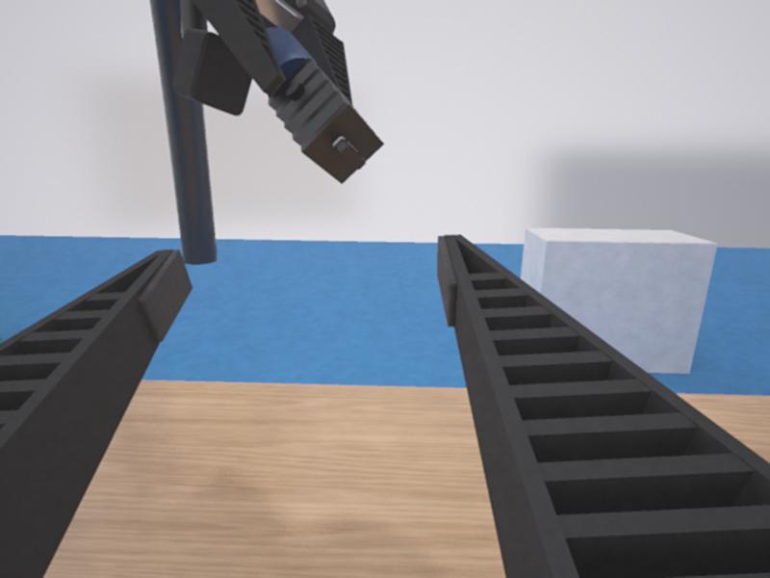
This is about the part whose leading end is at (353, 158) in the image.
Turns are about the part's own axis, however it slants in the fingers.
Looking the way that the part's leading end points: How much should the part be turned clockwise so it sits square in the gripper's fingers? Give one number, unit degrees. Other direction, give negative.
11
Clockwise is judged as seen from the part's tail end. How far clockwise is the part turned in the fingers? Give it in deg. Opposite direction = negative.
-11
